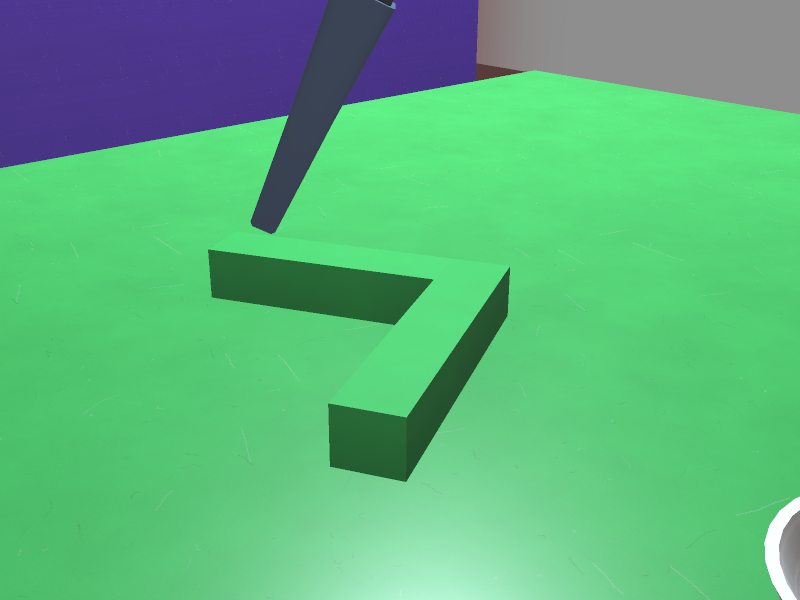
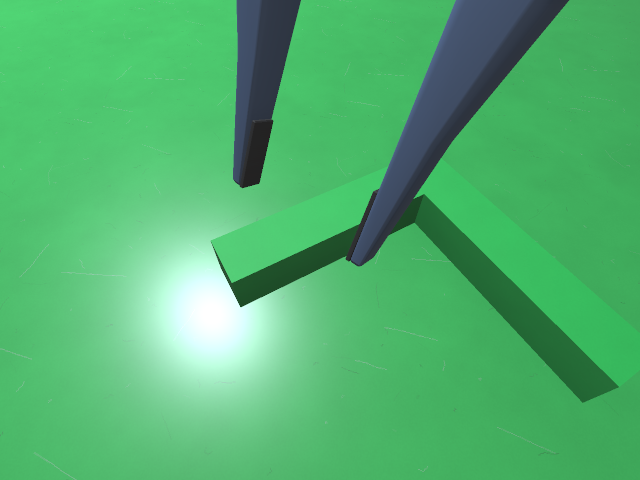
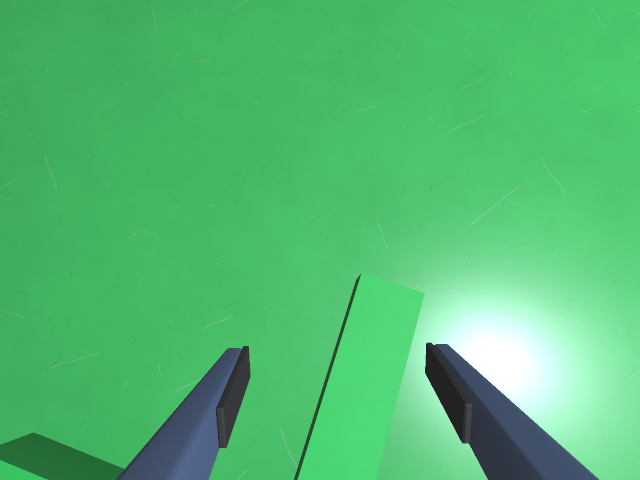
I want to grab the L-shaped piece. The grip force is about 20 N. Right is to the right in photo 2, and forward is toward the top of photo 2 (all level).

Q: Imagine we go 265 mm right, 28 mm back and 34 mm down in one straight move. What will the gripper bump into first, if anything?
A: The bowl
